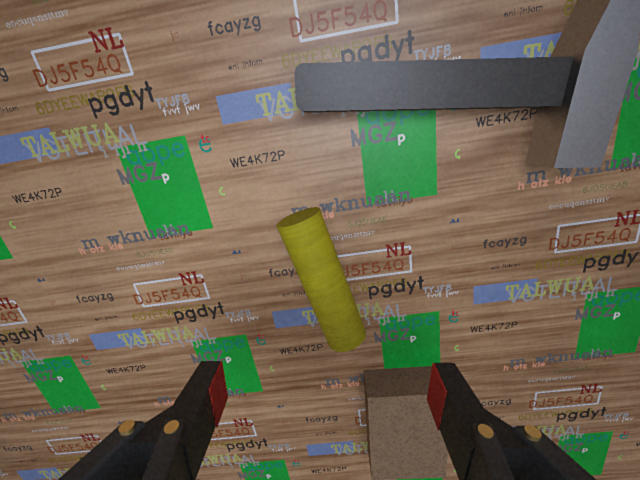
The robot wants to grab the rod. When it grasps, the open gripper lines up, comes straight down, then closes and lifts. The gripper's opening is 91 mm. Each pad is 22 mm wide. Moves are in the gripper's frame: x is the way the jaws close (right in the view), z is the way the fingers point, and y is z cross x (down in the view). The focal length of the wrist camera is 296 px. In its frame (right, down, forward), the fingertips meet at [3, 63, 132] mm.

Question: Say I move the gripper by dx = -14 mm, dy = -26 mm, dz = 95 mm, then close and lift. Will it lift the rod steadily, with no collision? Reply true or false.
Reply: true
